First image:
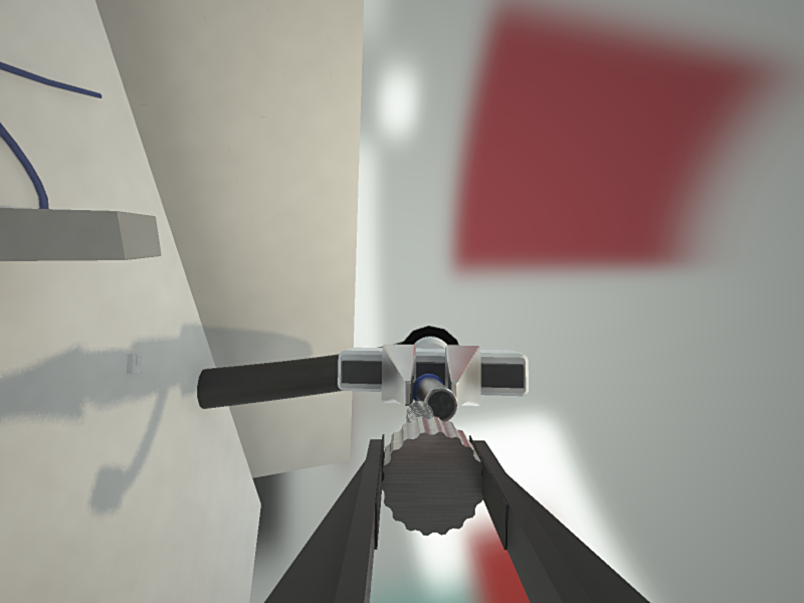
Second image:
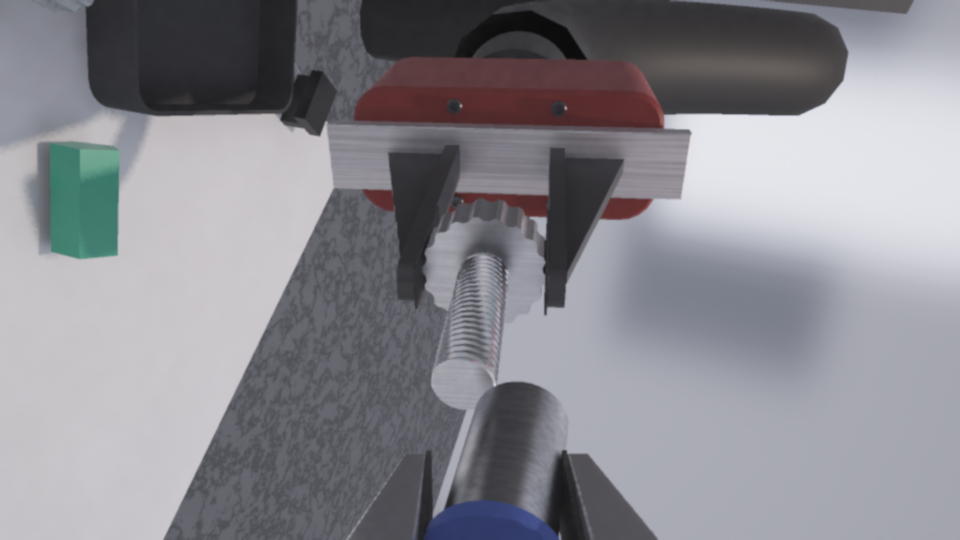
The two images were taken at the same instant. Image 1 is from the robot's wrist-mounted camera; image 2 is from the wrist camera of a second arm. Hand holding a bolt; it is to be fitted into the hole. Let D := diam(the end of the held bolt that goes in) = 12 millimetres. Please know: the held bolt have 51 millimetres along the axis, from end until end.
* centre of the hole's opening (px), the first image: [441, 405]
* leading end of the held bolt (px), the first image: [419, 413]
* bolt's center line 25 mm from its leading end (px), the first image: [424, 440]
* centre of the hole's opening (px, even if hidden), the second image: [520, 420]
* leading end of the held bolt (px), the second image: [463, 385]
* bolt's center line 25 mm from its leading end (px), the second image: [477, 310]
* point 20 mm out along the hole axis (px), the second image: [533, 359]
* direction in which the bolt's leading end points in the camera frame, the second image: [-0.10, 0.48, -0.87]
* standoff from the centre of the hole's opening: 5.0 mm
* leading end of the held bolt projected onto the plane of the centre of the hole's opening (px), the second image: [457, 402]
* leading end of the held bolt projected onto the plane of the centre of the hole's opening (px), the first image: [417, 410]

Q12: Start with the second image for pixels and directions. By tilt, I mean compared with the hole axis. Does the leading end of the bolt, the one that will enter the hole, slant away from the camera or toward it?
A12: away

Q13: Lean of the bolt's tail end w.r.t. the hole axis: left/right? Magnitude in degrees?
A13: left, 6°

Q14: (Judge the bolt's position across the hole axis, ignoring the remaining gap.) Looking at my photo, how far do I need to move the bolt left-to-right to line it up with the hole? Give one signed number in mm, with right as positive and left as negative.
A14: +11.2 mm

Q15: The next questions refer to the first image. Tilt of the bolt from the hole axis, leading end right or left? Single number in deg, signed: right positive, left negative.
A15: 5

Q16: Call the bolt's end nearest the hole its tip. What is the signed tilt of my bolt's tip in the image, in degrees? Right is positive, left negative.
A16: 5°
